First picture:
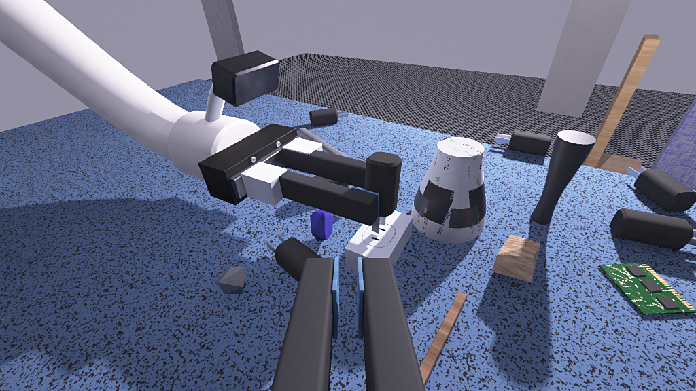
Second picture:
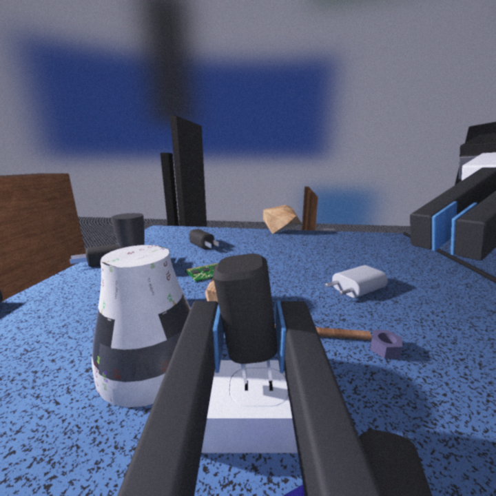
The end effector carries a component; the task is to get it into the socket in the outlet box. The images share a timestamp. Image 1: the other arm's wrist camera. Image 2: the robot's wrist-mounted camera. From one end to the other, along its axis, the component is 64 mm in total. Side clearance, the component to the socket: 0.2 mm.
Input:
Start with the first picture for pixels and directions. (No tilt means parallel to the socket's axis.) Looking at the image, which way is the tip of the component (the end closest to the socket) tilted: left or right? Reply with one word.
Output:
left
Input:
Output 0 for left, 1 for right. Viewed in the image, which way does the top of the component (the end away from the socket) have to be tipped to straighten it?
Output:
0
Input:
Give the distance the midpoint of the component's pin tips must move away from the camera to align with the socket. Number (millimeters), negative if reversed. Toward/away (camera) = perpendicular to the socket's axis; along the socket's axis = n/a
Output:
-0.7
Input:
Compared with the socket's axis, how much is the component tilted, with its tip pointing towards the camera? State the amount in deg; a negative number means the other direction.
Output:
7
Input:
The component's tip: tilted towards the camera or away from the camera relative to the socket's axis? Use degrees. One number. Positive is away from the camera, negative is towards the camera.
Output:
-7
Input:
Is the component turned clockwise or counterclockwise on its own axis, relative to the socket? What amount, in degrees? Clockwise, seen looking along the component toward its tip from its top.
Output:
0°
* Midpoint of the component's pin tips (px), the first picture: (378, 228)
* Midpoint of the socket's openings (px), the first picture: (378, 234)
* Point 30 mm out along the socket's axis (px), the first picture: (379, 206)
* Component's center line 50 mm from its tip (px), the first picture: (382, 174)
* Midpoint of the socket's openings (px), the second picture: (258, 385)
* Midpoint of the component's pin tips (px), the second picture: (258, 377)
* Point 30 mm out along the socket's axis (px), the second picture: (259, 337)
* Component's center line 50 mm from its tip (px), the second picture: (244, 291)
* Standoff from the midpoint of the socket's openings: 6.0 mm
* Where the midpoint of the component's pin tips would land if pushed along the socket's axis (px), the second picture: (257, 386)
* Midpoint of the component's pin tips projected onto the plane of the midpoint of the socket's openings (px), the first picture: (378, 233)
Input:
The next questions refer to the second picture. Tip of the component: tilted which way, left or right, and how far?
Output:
8° to the right
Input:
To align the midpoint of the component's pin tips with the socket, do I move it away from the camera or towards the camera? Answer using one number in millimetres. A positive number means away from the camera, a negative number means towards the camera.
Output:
0.7
